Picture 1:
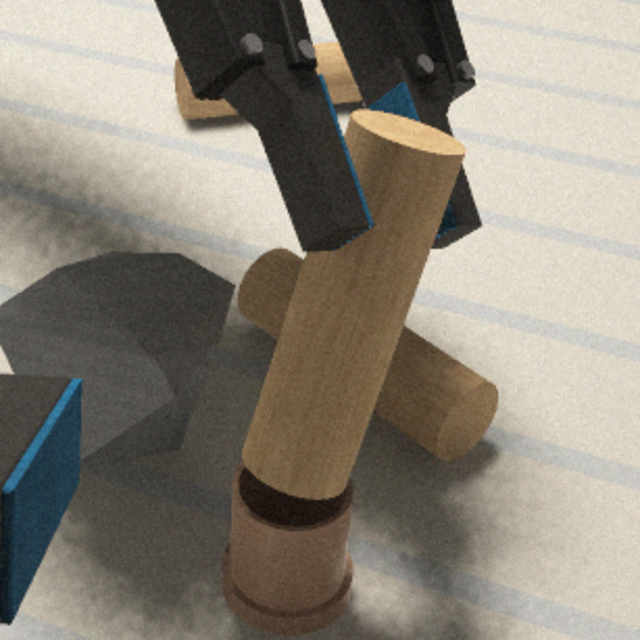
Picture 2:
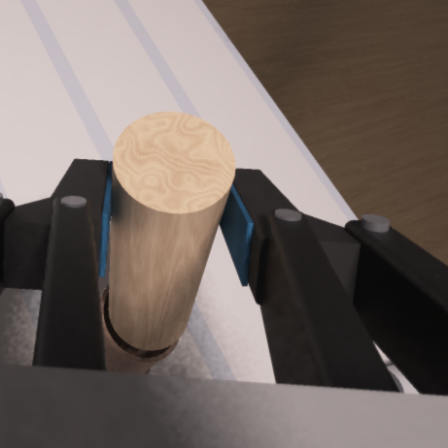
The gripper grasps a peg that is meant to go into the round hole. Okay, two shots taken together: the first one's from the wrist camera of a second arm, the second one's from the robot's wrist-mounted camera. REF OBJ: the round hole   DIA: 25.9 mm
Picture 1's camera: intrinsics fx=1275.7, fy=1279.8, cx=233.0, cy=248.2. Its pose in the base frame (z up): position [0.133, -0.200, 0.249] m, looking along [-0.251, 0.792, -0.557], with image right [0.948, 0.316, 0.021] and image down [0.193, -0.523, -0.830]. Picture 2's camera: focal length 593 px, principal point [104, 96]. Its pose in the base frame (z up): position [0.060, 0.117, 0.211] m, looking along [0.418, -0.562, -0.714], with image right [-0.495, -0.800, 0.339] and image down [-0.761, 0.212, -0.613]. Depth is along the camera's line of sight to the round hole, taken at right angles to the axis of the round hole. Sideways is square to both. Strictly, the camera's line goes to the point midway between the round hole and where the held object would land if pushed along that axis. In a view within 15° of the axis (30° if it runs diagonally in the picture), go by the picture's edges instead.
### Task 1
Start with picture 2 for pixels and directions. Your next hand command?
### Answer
Swing the peg's rear end 13° down in the image and 15° away from the camera, pivoting on its tip. Then guide it straight in.
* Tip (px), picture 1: [294, 467]
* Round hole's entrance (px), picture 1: [292, 486]
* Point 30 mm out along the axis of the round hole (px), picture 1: [299, 388]
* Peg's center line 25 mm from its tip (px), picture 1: [325, 374]
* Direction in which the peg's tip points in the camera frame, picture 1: [-0.27, 0.90, 0.34]
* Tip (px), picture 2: [148, 308]
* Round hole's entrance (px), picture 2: [141, 316]
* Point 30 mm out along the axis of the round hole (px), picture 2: [180, 279]
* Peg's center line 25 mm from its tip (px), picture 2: [154, 276]
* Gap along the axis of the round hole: 6 mm
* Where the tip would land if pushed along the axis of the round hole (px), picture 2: [141, 315]
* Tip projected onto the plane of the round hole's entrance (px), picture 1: [292, 486]
